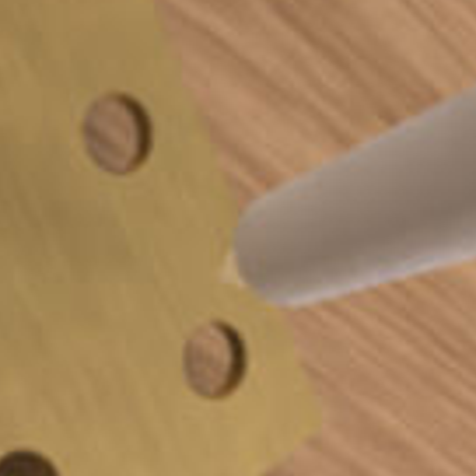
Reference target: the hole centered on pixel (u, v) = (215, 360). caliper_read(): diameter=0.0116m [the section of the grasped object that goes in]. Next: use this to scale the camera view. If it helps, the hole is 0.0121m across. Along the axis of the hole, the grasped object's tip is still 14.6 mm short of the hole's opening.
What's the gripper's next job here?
Swing the grasped object's tail end 5.4° toward the bottom of the picture and 17.8° away from the viewer, pivoting on its tip. Shift the grasped object 13 mm toward the bottom of the picture and 9 mm away from the viewer. Then push it straight in.
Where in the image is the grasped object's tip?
(226, 272)
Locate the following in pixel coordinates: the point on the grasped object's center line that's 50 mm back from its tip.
(381, 211)
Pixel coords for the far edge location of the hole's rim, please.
(246, 359)
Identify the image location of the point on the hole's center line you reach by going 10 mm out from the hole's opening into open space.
(255, 361)
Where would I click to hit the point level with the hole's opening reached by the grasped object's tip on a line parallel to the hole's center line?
(168, 275)
